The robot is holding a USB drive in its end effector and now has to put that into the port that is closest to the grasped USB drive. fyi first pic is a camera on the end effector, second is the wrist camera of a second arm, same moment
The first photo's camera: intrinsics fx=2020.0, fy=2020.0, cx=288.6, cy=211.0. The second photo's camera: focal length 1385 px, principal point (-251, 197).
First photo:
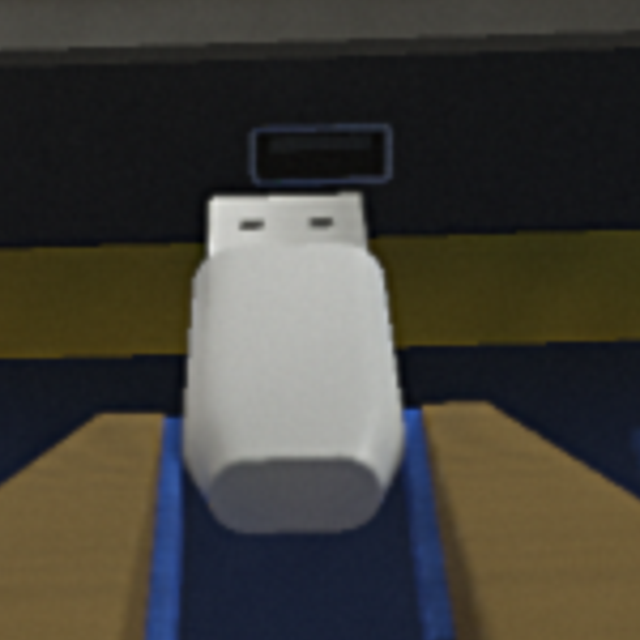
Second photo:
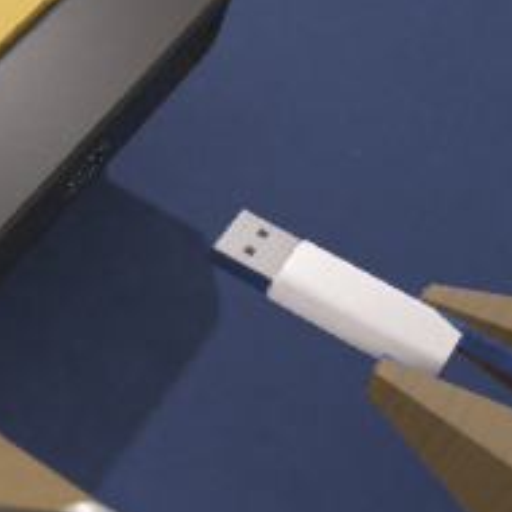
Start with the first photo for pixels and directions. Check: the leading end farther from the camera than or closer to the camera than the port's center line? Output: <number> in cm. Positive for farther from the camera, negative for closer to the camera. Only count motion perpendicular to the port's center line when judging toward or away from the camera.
-0.59
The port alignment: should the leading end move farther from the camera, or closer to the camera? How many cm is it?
0.59 cm farther
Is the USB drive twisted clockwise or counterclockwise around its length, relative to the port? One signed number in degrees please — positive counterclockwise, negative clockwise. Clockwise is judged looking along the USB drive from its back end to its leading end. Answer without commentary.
0
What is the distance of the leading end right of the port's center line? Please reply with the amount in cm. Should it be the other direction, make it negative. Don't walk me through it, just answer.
-0.33
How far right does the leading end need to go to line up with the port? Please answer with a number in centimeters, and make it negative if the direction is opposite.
+0.33
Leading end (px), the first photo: (286, 221)
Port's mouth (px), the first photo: (321, 154)
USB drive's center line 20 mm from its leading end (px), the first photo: (290, 332)
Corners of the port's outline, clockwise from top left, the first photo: (255, 132), (386, 128), (387, 176), (256, 180)
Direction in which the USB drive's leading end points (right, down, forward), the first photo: [-0.01, -0.39, 0.92]
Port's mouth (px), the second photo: (88, 168)
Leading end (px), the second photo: (224, 234)
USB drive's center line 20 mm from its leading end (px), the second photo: (326, 290)
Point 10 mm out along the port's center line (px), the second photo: (132, 192)
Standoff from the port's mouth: 2.95 cm
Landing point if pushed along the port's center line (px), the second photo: (85, 157)
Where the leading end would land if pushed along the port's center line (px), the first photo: (282, 97)
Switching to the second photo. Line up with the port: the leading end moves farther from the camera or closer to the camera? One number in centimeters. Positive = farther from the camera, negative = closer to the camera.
+0.66
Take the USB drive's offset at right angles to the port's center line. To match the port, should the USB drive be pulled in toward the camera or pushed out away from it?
Pushed out
